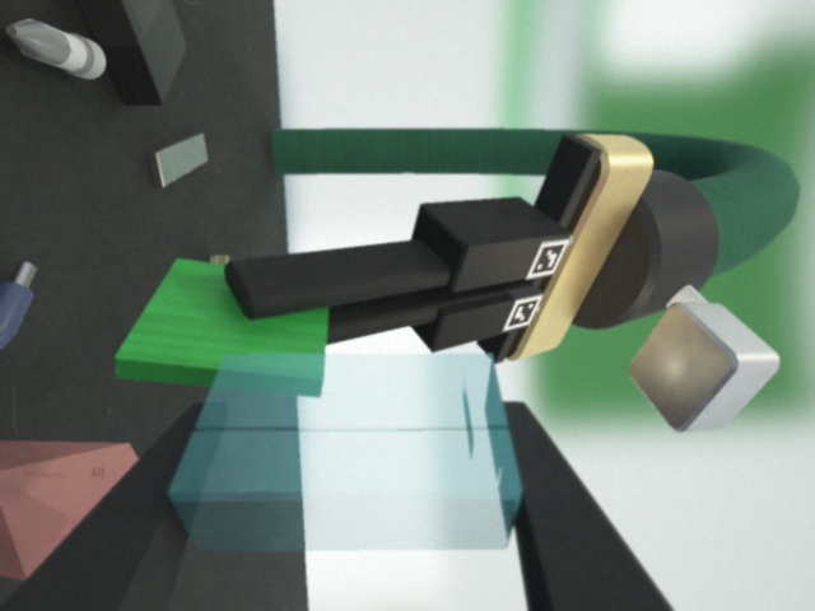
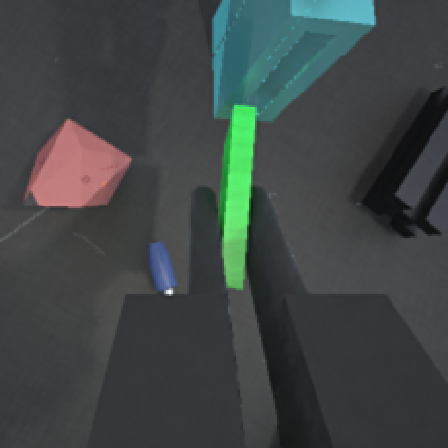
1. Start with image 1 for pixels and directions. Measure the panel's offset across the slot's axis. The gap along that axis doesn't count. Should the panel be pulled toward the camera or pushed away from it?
pulled

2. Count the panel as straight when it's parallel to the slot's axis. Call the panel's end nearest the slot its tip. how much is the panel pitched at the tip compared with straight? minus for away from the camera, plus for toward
+5°

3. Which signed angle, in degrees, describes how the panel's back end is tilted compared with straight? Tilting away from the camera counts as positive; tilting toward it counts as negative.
+5°

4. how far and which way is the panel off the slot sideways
31.7 mm left

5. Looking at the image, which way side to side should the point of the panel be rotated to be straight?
Left

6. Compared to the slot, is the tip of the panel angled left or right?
Right.
